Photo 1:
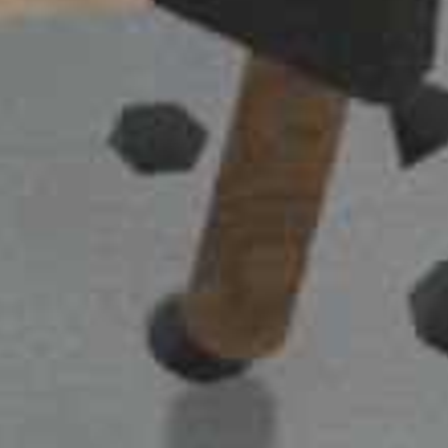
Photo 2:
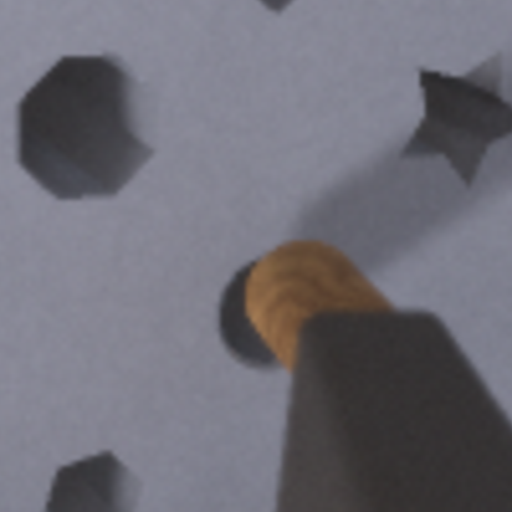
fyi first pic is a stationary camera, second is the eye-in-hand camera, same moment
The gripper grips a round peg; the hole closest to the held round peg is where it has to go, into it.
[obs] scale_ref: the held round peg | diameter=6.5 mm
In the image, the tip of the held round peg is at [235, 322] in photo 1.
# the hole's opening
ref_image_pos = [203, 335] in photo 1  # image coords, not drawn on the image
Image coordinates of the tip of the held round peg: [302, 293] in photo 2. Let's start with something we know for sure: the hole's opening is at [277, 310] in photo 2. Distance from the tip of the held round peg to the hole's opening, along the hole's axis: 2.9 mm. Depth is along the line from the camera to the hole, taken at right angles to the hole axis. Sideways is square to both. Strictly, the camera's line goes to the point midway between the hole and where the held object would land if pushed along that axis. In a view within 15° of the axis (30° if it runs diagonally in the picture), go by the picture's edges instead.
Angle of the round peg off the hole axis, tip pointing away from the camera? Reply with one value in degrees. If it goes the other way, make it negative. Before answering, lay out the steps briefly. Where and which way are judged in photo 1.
If it were straight, the round peg would be seen about 39° from end-on
It's seen about 48° from end-on
Its tail end leans 48 - 39 = 9° farther from the camera, so its tip points closer to the camera
Final answer: -9
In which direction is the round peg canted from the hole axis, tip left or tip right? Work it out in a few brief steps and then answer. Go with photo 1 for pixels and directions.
Tip at [235, 322]
10 mm back along its center line: [266, 201]
If it were straight, that would be at [248, 216]
The difference has a component of 16.6 px right
At about 16.97 px/mm, that's 16.6 / 16.97 = 1.0 mm
Its tail end leans asin(1.0 / 10) = 6° that way, so its tip points left
Final answer: left
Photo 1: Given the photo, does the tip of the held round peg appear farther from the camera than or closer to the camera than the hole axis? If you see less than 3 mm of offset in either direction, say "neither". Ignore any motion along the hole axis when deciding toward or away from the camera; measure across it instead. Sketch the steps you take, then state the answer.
Photo 1: tip at [235, 322], hole at [203, 335]
Photo 2: tip at [302, 293], hole at [277, 310]
Let g be the gap along the axis, d the offset away from photo 1's camera, and s the offset to the right in photo 1
s ≈ 1.8 mm
In photo 1 it looks 1.0 mm out along the axis: 0.63 g + 0.78 d = 1.0
In photo 2 it looks 0.5 mm out along the axis: 0.54 g - 0.3 d - 0.78 s = 0.5
Solving: g = 2.9 mm, d = -1.1 mm
Final answer: neither
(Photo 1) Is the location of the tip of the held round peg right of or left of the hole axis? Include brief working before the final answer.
Tip at [235, 322], hole at [203, 335]
Gap along the axis ≈ 2.9 mm
Pushed straight in, it lands at [231, 352]
Its miss has a component of 30.2 px right
Scale that way ≈ 16.67 px/mm
Offset = 30.2 / 16.67 = 1.8 mm
Final answer: right
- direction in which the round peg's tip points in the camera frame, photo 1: [-0.13, 0.76, 0.64]
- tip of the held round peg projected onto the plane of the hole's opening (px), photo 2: [279, 277]
